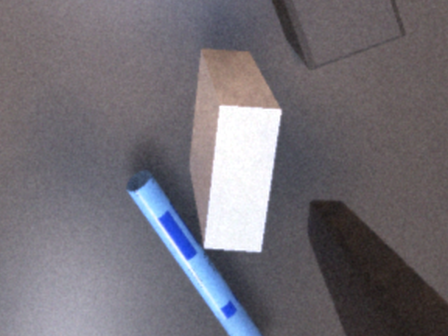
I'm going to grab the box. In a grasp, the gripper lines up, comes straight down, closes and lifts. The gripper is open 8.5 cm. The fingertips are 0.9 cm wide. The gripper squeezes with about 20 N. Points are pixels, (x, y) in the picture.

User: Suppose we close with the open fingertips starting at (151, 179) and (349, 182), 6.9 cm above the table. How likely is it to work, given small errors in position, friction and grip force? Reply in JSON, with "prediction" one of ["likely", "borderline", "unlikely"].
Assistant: {"prediction": "unlikely"}
